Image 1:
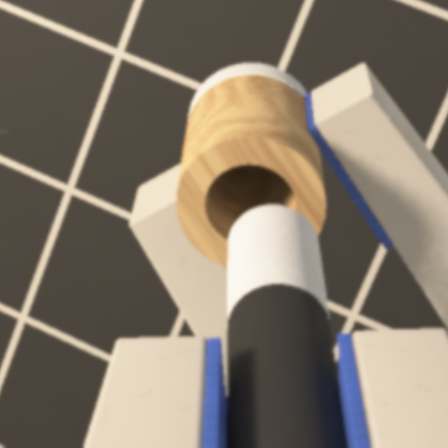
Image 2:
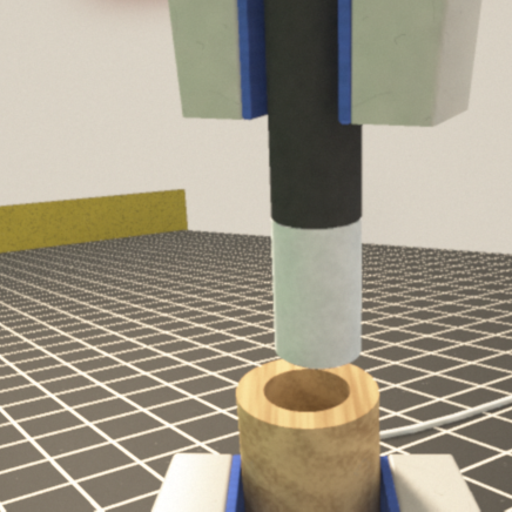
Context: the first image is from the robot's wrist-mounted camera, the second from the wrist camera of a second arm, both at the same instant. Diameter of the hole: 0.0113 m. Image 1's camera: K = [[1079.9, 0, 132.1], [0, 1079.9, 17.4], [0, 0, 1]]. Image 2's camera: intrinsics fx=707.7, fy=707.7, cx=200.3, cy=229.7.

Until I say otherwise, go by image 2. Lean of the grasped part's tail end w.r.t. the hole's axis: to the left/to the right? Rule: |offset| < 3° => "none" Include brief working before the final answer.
Tip at (317, 350)
30 mm back along its center line: (314, 107)
If it were straight, that would be at (308, 107)
The difference has a component of 5.9 px to the right
At about 9.07 px/mm, that's 5.9 / 9.07 = 0.7 mm
Its tail end leans asin(0.7 / 30) = 1° that way, so its tip points to the left
Answer: none
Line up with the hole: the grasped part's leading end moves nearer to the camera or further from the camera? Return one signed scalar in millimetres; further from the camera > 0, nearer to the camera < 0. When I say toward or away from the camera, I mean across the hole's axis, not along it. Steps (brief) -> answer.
Image 2: tip at (317, 350), hole at (306, 389)
Image 1: tip at (273, 243), hole at (250, 205)
Let g be the gap along the axis, d the offset away from image 2's camera, and s the offset to the right in image 2
s ≈ 1.6 mm
In image 2 it looks 4.6 mm out along the axis: 0.87 g + 0.49 d = 4.6
In image 1 it looks 4.3 mm out along the axis: 0.46 g - 0.75 d - 0.47 s = 4.3
Solving: g = 6.7 mm, d = -2.6 mm
Answer: +2.6
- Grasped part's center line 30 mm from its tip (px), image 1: (283, 406)
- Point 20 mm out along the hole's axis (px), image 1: (248, 293)
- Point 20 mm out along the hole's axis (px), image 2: (300, 243)
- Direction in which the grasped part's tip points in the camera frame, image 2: [0.06, 0.95, 0.29]
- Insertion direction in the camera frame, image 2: [0.08, 0.96, 0.28]
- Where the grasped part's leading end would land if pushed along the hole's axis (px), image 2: (319, 399)
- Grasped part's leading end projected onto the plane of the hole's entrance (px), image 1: (272, 216)
